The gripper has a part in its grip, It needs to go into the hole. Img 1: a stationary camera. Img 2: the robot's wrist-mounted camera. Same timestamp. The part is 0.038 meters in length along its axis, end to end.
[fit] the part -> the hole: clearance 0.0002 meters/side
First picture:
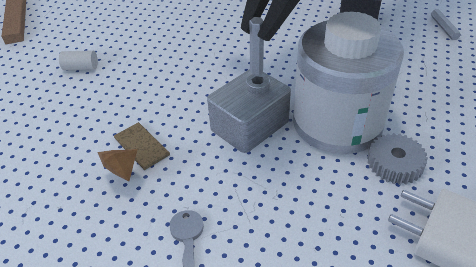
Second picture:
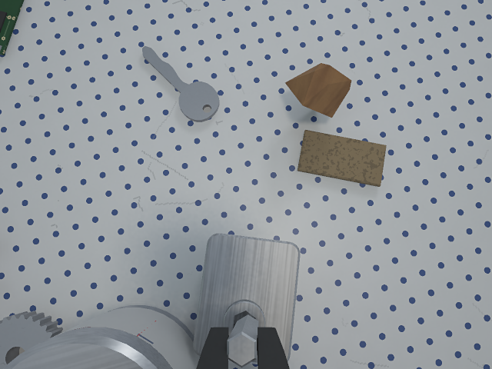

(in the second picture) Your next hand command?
Tilt the part's rear end 3° right and 3° down in the image, pivoting on its leading end. Roll it 7° clockwise, as seen from its rear end. Shift the part 1.2 mm left. Then guide it straight in.
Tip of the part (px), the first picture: (256, 71)
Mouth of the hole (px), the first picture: (257, 80)
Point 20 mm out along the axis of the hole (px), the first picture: (257, 54)
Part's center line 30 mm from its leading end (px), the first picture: (256, 31)
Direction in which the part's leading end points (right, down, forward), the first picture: [0.03, 0.65, 0.76]
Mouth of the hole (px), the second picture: (244, 323)
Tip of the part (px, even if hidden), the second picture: (247, 327)
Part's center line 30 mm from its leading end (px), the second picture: (243, 344)
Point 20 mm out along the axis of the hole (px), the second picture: (244, 335)
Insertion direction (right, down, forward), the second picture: [-0.01, 0.16, 0.99]
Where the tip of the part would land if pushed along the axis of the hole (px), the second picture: (247, 323)
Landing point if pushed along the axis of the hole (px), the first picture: (256, 79)
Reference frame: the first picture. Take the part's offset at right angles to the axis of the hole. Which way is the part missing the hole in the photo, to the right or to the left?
It's missing it to the left.
